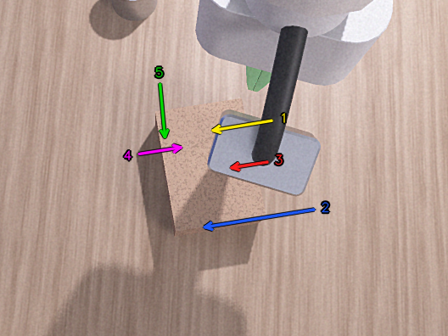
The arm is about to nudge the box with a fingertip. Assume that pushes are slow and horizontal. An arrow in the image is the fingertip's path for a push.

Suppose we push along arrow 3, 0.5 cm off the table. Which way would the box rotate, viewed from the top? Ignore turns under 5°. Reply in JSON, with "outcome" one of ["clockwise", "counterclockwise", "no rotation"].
{"outcome": "no rotation"}
